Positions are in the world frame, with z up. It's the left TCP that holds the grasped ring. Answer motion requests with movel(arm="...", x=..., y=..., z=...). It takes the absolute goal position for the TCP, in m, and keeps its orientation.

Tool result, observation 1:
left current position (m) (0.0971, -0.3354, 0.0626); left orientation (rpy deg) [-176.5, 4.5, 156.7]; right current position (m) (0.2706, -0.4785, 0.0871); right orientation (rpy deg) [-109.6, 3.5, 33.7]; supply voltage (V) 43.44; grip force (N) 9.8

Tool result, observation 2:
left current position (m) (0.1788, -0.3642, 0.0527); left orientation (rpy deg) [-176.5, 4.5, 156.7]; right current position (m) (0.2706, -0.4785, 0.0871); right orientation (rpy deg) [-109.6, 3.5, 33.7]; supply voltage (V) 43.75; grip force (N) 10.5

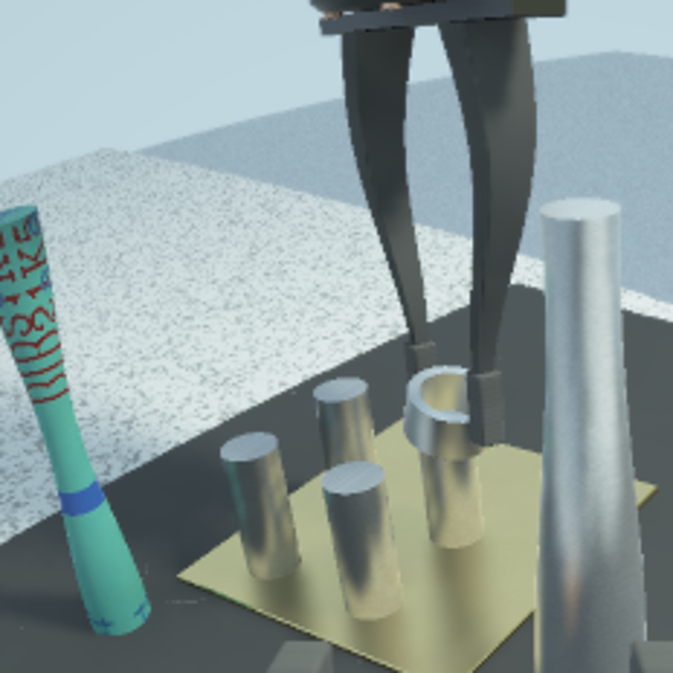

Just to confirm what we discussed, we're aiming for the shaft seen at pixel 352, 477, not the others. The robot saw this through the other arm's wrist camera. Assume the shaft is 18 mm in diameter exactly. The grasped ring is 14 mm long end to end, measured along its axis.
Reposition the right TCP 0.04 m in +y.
movel(arm="right", x=0.2706, y=-0.4385, z=0.0871)
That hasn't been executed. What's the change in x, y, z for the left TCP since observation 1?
(0.0817, -0.0288, -0.0099)
